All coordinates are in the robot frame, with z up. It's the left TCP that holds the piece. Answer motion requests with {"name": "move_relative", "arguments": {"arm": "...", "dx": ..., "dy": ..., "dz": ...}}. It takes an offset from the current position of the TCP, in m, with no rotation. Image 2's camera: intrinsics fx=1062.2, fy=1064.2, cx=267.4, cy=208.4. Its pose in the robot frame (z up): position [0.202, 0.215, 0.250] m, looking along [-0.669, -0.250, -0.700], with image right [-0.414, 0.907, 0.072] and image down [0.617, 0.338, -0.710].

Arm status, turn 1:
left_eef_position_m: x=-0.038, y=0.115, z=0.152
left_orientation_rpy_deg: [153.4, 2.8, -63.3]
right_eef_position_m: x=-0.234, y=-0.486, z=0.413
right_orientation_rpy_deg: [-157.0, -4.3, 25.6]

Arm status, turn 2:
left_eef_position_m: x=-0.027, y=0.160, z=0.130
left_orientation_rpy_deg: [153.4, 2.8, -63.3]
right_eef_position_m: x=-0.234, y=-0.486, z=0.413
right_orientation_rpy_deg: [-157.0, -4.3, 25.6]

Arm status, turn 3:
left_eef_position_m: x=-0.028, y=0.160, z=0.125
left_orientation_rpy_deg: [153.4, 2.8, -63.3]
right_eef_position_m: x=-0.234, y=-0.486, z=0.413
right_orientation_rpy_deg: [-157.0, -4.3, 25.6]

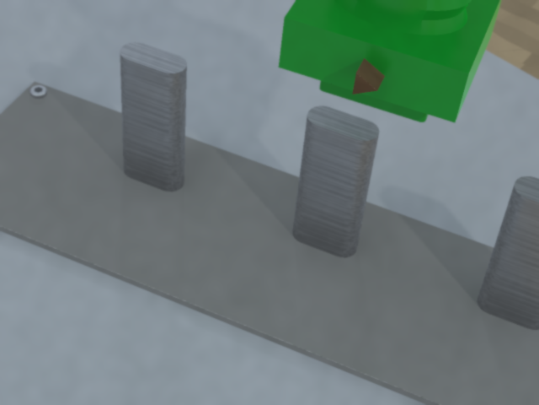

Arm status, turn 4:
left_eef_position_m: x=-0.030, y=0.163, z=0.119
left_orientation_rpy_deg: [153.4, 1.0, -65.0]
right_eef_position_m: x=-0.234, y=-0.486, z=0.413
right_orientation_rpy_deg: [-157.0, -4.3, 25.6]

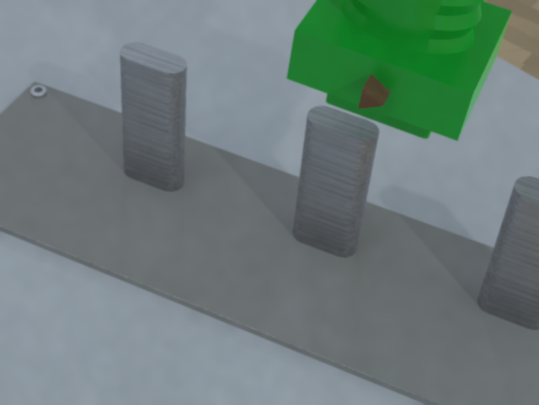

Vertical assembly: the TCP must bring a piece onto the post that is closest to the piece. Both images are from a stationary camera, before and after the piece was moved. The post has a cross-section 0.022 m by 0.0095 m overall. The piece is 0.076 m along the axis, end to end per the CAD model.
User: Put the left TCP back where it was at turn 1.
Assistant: {"name": "move_relative", "arguments": {"arm": "left", "dx": -0.008, "dy": -0.048, "dz": 0.033}}
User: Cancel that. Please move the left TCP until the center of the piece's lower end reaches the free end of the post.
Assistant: {"name": "move_relative", "arguments": {"arm": "left", "dx": 0.000, "dy": -0.011, "dz": -0.012}}
